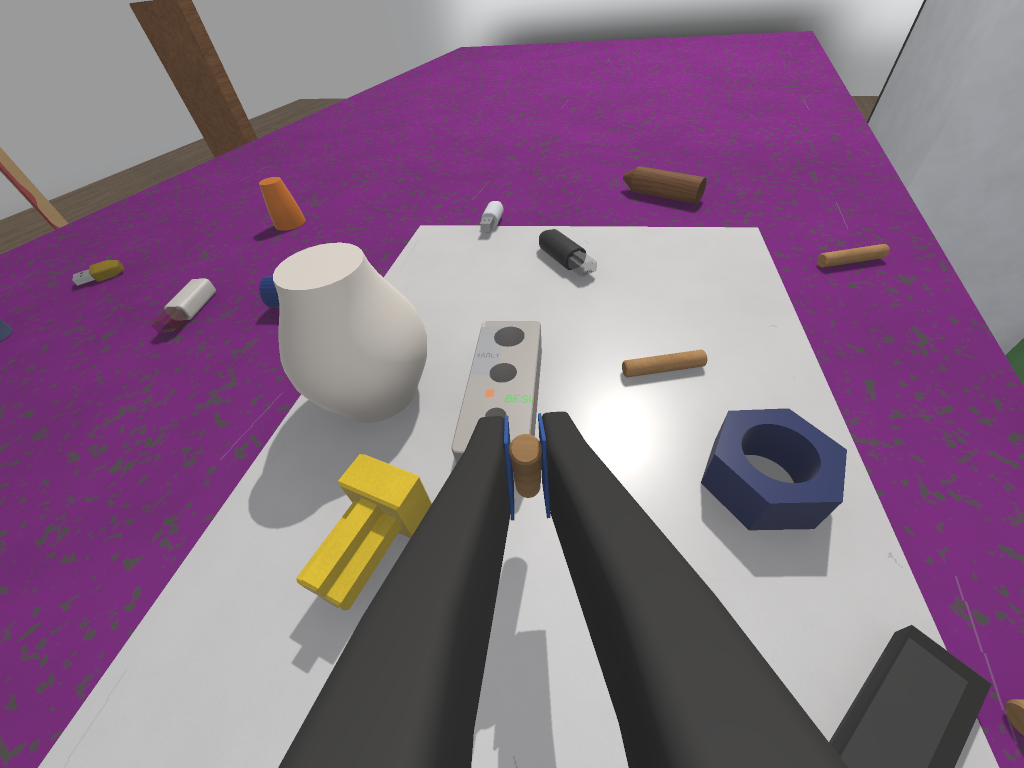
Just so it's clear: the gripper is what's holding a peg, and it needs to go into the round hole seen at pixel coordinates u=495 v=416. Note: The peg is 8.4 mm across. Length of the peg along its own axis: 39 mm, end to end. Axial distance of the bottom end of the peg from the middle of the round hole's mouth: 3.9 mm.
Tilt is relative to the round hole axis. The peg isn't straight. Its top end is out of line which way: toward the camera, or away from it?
toward

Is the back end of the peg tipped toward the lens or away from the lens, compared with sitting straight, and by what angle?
Toward the lens, 16°

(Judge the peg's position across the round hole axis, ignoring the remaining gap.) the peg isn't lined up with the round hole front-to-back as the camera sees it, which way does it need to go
back, away from the camera
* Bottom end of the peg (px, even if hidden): (528, 485)
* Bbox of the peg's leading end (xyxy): [517, 475, 538, 496]
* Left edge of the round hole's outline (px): (484, 417)
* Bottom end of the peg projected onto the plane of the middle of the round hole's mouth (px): (528, 491)
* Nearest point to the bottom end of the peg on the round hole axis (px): (494, 409)
